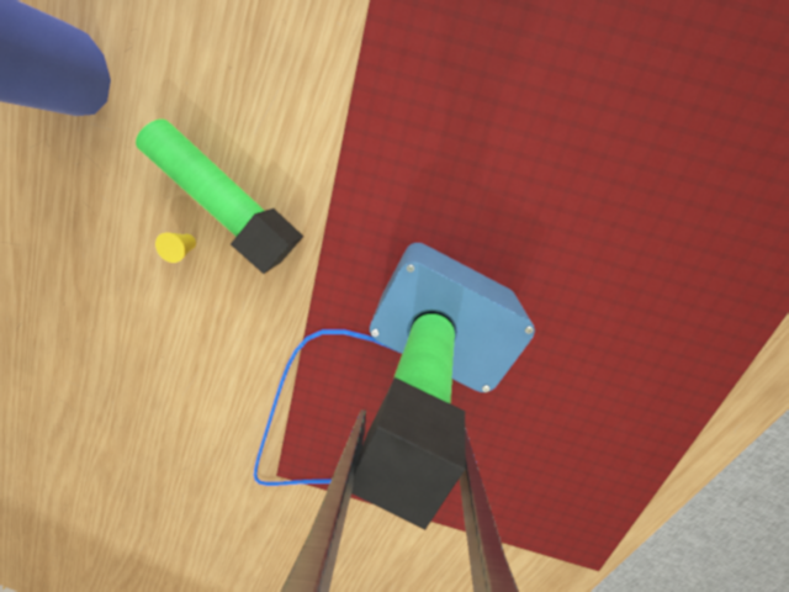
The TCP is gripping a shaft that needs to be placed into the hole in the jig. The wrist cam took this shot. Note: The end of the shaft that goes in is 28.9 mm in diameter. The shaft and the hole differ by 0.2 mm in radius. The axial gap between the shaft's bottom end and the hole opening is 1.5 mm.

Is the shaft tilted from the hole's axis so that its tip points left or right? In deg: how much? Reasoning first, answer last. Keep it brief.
Tip at (432, 334)
50 mm back along its center line: (424, 373)
If it were straight, that would be at (432, 377)
The difference has a component of 7.5 px left
At about 1.89 px/mm, that's 7.5 / 1.89 = 4.0 mm
Its tail end leans asin(4.0 / 50) = 5° that way, so its tip points right
So: 5° right

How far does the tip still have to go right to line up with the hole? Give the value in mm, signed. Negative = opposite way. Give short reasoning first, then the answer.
Tip at (432, 334), hole at (431, 332)
Gap along the axis ≈ 1.5 mm
Pushed straight in, it lands at (432, 333)
Its miss has a component of 0.7 px right
Scale that way ≈ 1.51 px/mm
Offset = 0.7 / 1.51 = 0.5 mm
So: -0.5

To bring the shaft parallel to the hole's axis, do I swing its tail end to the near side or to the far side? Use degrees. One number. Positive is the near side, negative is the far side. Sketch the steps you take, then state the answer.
If it were straight, the shaft would be seen about 27° from end-on
It's seen about 24° from end-on
Its tail end leans 27 - 24 = 3° to the near side, so its tip points to the far side
So: -3

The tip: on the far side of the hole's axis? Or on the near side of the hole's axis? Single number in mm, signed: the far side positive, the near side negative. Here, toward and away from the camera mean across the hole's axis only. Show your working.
Tip at (432, 334), hole at (431, 332)
Gap along the axis ≈ 1.5 mm
Pushed straight in, it lands at (432, 333)
Its miss has a component of 1.5 px to the far side
Scale that way ≈ 1.36 px/mm
Offset = 1.5 / 1.36 = 1.1 mm
So: 1.1
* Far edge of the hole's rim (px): (431, 351)
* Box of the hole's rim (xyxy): [410, 312, 453, 351]
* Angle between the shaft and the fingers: 6°
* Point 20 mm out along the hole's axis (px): (431, 346)
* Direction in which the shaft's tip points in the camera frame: [0.19, -0.29, 0.94]
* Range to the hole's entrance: 24.1 cm
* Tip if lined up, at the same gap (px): (431, 333)
